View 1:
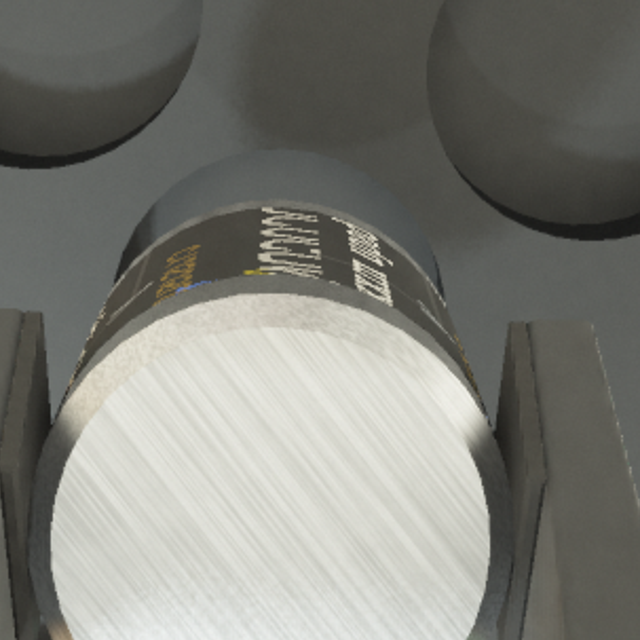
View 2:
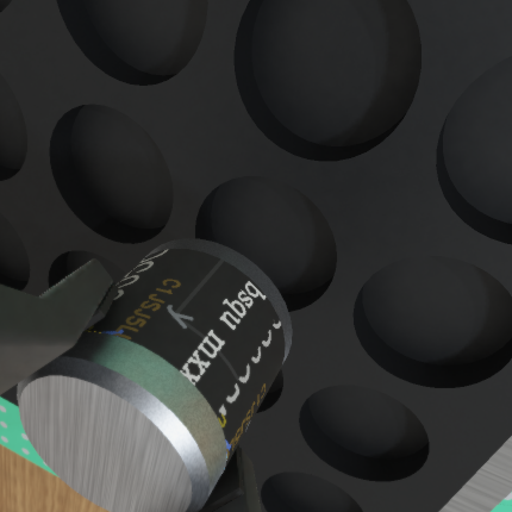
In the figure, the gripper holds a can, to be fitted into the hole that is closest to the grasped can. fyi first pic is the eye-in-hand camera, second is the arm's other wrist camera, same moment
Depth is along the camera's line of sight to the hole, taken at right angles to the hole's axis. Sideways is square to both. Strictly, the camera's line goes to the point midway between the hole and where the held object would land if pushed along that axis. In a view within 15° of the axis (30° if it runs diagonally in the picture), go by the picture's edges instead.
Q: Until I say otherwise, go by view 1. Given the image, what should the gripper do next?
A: It's lined up and straight, so push it straight in.
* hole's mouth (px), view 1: (278, 315)
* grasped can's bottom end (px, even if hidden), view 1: (274, 382)
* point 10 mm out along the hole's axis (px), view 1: (277, 338)
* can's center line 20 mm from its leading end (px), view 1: (273, 448)
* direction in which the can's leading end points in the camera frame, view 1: [-0.01, -0.05, 1.00]
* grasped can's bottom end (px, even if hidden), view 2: (214, 311)
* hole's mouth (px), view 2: (262, 249)
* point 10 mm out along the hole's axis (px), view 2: (247, 269)
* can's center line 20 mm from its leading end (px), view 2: (168, 369)
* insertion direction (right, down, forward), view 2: [0.41, -0.57, 0.72]
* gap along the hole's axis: 27.6 mm
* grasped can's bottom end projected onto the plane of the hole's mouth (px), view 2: (262, 250)
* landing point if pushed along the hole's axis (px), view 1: (276, 312)
